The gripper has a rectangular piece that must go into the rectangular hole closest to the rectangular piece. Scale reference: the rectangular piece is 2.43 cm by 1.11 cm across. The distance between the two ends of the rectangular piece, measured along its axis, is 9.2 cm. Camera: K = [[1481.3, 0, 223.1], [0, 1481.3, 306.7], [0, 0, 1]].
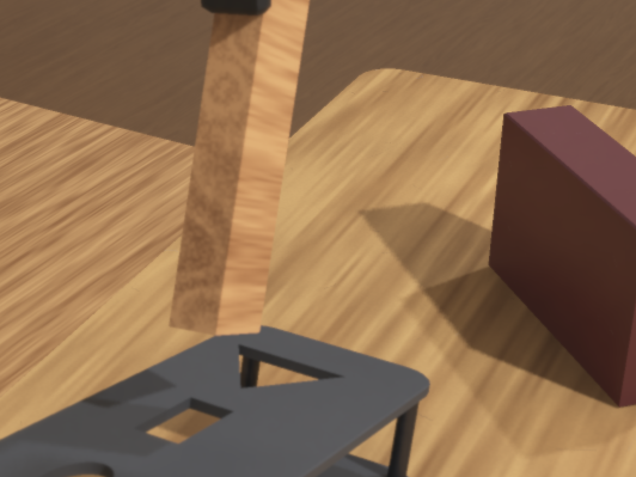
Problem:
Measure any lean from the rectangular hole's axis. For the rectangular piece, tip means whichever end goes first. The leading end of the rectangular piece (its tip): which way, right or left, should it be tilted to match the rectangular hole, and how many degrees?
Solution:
Right, 2°
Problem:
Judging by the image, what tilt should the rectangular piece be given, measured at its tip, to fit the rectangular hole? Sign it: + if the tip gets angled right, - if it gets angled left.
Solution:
2°
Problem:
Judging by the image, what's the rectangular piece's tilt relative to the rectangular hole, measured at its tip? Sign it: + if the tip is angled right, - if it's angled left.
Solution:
-2°
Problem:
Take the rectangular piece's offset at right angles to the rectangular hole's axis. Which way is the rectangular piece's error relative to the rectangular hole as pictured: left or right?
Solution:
Right
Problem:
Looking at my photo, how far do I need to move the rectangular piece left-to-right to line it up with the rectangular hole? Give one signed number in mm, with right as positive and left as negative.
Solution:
-4.3 mm
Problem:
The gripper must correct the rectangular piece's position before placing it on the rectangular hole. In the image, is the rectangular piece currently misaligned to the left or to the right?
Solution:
To the right
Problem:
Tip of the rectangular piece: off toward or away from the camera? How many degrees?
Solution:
Toward, 14°
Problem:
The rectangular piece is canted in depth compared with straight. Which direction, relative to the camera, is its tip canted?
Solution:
Toward the camera
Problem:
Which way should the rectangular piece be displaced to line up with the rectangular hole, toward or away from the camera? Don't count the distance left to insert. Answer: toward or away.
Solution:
away
